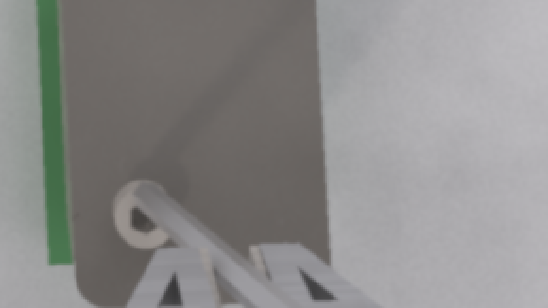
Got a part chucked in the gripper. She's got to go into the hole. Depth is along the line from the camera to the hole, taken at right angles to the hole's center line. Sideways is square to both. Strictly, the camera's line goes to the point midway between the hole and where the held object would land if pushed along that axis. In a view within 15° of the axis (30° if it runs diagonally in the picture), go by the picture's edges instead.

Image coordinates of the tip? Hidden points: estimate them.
(145, 194)
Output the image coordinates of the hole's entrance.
(145, 218)
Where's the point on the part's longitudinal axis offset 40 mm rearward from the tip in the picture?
(257, 293)
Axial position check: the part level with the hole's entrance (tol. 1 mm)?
yes
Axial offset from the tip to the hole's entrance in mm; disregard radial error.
1 mm
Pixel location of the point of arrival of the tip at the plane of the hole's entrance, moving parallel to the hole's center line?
(144, 193)
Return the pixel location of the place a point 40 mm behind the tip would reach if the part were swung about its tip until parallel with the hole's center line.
(185, 290)
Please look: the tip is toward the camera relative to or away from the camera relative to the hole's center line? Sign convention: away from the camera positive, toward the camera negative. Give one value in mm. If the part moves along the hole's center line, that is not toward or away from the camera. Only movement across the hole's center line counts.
-3
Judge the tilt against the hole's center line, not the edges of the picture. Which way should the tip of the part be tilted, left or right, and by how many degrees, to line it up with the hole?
Right, 10 degrees
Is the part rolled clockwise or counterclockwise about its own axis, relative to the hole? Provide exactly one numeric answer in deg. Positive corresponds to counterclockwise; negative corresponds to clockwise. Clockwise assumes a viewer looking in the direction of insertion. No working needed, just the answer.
16
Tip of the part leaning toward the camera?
Yes
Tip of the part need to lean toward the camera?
No
